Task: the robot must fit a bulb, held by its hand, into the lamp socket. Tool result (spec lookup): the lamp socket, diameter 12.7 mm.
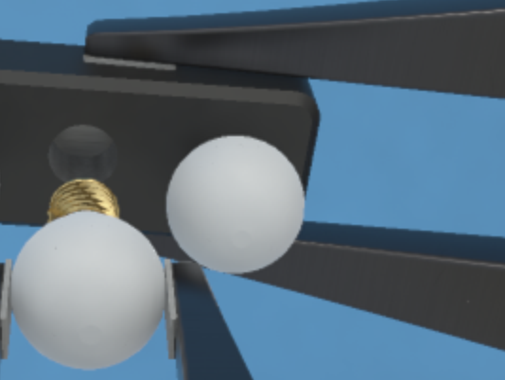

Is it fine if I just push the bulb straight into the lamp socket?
Yes. It's lined up and straight, so slide it straight in.
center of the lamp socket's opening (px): (83, 156)
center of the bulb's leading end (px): (83, 207)
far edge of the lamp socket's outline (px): (82, 187)
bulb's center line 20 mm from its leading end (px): (86, 269)
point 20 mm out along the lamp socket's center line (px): (82, 209)
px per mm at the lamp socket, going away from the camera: 4.9
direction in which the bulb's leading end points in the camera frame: [-0.03, -0.53, 0.85]
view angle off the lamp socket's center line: 27°
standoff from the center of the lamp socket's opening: 19 mm
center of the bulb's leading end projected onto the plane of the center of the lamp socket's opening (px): (83, 155)
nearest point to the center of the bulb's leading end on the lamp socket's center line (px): (82, 208)
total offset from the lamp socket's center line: 0 mm
